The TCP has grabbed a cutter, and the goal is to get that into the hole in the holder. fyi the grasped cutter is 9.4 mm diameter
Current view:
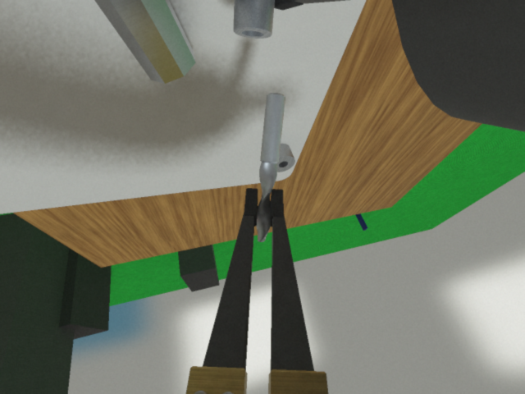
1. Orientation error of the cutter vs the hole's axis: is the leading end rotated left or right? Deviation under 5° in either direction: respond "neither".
neither

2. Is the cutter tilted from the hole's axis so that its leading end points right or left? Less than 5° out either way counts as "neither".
neither

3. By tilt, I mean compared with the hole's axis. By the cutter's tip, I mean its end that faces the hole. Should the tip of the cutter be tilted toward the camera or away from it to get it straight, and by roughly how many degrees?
Toward the camera, 12°

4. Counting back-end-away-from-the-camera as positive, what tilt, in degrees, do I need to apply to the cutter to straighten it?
12 degrees

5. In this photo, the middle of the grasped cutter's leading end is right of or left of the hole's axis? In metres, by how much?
0.0130 m right

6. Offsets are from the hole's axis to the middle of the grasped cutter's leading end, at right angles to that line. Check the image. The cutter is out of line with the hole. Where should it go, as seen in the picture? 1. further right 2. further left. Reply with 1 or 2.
2
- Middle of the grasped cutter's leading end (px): [276, 94]
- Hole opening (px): [252, 33]
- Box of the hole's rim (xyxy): [241, 30, 263, 36]
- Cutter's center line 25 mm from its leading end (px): [270, 146]
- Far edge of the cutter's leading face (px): [275, 96]
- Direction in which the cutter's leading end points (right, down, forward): [0.10, -0.98, -0.15]
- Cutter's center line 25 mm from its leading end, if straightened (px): [271, 146]
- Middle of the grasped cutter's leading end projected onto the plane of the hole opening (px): [281, 36]
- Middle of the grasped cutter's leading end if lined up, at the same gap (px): [249, 92]
